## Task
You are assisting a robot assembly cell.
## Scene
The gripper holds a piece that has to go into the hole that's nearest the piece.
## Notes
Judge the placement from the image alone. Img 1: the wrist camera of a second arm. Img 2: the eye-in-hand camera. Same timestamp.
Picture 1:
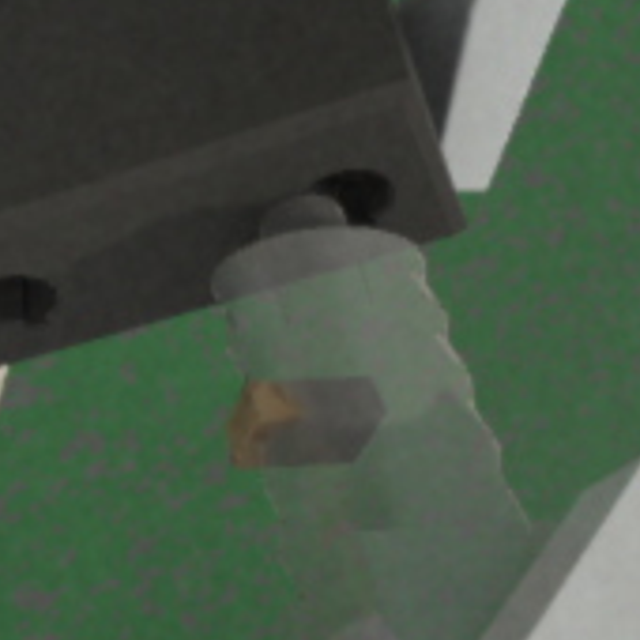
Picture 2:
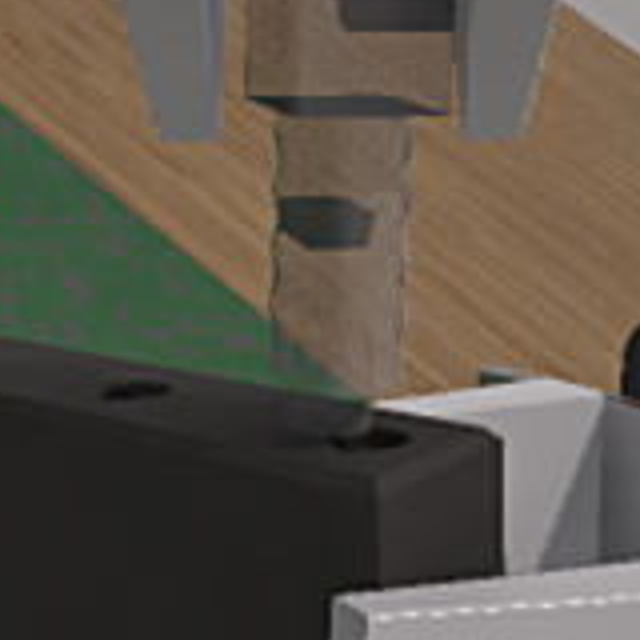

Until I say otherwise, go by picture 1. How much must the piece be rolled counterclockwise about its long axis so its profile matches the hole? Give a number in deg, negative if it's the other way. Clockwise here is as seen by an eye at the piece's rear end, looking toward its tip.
34
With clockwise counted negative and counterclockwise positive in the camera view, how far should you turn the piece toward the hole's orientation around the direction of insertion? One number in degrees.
+34°
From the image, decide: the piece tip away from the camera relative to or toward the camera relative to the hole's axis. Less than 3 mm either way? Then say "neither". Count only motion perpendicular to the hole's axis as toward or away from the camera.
neither
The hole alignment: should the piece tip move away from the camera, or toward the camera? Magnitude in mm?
toward, 0.6 mm
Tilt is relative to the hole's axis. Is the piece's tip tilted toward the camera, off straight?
Yes.
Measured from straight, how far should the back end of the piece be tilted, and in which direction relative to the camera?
2°, toward the camera
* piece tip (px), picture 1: (299, 219)
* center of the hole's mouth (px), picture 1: (347, 200)
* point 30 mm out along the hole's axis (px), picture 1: (451, 620)
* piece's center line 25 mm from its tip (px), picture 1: (408, 551)
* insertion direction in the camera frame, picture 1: [-0.04, -0.73, 0.68]
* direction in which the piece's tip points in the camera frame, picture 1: [-0.13, -0.72, 0.68]
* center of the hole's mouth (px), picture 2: (369, 437)
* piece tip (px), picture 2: (333, 425)
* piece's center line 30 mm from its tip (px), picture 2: (345, 64)
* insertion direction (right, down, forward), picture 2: [0.01, 1.00, -0.01]
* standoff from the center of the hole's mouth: 0.4 mm
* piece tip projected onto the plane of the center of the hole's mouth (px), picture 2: (333, 430)
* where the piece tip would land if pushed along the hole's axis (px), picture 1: (298, 215)
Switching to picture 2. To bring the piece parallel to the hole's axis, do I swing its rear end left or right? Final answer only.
left
